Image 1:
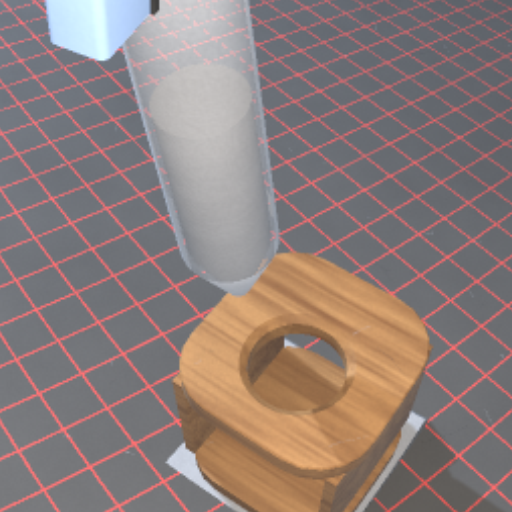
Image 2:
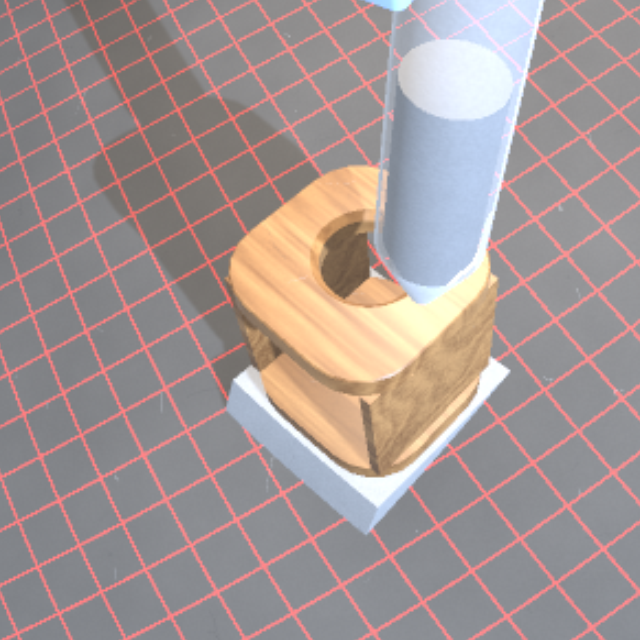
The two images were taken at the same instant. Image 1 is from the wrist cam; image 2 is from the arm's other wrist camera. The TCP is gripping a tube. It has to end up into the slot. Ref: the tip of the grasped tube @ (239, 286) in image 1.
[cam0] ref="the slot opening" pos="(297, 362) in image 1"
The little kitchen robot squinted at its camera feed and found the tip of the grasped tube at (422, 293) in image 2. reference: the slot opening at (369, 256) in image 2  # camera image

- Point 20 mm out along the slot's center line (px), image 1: (300, 319)
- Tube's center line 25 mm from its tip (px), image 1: (226, 224)
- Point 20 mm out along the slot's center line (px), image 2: (365, 203)
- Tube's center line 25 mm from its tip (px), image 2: (433, 222)
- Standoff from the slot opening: 10.3 mm
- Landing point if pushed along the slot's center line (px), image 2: (422, 318)
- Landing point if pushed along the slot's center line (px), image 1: (240, 309)
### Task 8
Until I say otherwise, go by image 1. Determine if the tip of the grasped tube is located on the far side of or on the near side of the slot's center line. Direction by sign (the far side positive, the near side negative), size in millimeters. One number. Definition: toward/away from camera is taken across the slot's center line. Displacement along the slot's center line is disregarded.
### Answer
14.7
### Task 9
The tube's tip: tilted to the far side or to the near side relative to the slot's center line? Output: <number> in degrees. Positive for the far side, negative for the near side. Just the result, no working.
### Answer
1
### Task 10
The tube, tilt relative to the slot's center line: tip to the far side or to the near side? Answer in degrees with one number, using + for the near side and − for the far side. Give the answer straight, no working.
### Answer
-1
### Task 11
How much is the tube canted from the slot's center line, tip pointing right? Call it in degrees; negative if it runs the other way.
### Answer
5
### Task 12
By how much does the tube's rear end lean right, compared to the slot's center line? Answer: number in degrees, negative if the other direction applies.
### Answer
-5
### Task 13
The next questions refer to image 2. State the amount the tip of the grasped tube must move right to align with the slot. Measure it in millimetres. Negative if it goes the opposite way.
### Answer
-11.0
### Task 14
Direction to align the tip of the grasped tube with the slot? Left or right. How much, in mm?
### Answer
11.0 mm left
